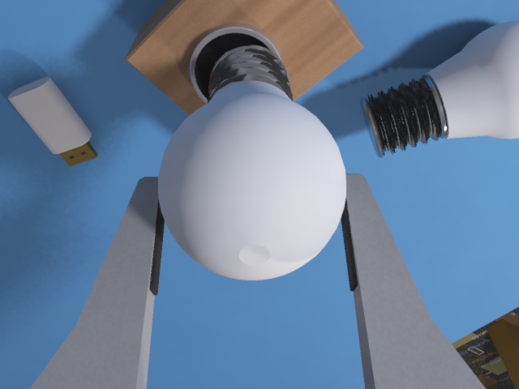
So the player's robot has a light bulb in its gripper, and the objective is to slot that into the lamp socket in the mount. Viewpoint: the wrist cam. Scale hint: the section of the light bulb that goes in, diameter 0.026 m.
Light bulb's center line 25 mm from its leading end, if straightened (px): (250, 121)
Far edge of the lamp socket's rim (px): (236, 110)
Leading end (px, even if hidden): (249, 81)
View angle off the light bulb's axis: 25.8°
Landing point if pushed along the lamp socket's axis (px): (249, 78)
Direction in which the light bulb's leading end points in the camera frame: [-0.03, -0.64, 0.77]
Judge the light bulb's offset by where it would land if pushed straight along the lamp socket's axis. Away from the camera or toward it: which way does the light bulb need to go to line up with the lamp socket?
toward
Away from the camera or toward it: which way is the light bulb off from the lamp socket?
away
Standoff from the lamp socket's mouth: 2 mm
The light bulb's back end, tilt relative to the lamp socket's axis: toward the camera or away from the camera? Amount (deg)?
0.0°
